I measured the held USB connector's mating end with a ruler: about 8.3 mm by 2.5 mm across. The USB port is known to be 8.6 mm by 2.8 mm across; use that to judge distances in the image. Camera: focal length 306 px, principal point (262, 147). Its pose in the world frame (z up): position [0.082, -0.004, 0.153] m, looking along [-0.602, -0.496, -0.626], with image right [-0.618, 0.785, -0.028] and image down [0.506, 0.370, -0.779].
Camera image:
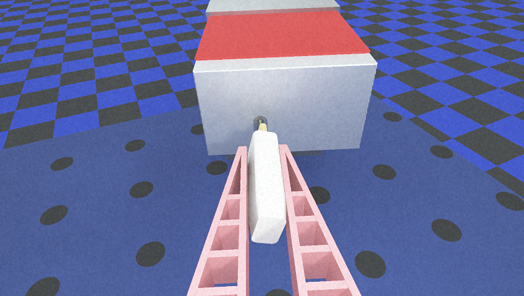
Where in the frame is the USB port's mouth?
(260, 128)
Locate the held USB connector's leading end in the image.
(260, 132)
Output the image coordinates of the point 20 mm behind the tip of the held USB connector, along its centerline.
(263, 172)
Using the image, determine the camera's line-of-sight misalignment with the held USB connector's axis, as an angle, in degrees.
37
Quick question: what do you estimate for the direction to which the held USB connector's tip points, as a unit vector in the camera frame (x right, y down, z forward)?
[-0.05, -0.64, 0.77]
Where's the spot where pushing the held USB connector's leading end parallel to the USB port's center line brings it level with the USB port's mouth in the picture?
(260, 124)
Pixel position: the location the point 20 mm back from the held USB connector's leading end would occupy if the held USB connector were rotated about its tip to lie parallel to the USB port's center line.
(263, 171)
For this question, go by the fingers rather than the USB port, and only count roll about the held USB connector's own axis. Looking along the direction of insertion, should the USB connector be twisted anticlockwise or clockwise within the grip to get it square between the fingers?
anticlockwise
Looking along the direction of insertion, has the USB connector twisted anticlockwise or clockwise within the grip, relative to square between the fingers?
clockwise
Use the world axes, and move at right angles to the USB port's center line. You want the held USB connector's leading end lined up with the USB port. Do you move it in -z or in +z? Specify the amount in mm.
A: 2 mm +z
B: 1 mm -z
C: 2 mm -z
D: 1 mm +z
C
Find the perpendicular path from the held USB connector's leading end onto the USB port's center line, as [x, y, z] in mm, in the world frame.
[0.0, 0.0, -1.8]
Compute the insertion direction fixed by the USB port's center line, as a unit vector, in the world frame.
[-0.76, -0.65, 0.00]
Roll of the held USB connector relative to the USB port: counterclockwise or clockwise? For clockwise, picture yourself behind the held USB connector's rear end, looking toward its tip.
clockwise
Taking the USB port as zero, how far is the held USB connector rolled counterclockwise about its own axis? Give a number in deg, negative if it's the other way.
-15
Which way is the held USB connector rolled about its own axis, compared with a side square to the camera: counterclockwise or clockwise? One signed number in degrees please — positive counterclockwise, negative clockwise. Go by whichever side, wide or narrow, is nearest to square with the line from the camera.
-16
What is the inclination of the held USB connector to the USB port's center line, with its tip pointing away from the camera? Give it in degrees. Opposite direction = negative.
-1
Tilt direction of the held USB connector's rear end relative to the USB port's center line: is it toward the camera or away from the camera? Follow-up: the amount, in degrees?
1 degree away
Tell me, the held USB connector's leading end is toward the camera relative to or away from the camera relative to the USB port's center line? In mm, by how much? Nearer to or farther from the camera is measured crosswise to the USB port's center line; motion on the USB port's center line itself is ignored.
2 mm toward
